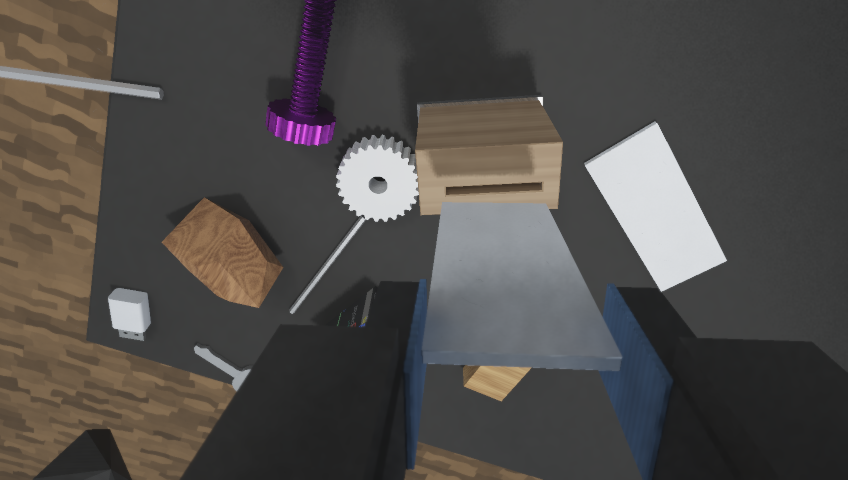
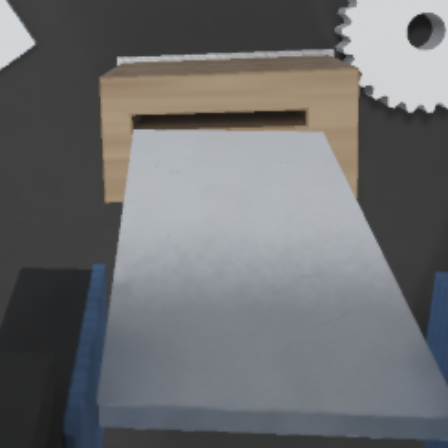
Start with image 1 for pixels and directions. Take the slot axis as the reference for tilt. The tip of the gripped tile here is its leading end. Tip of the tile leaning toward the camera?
No
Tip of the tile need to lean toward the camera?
Yes
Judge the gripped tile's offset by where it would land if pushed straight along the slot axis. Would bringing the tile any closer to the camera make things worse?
Yes
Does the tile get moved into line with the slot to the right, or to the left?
right
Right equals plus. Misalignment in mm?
-1.3 mm
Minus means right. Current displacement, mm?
1.3 mm
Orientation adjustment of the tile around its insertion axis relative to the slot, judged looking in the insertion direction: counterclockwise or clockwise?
counterclockwise
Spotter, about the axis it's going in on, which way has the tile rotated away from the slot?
Clockwise
